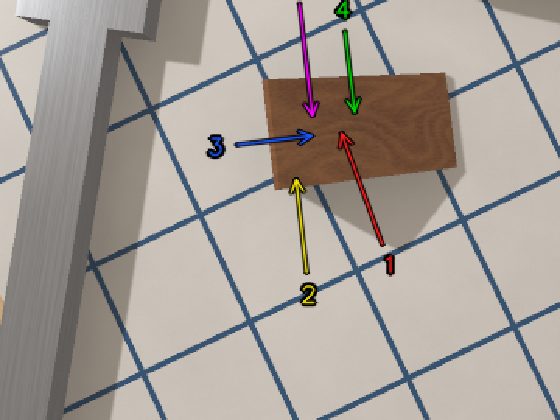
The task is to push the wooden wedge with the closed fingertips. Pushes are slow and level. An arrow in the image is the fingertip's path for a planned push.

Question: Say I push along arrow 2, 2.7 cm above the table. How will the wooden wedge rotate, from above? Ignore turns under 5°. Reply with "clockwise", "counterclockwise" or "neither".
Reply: clockwise
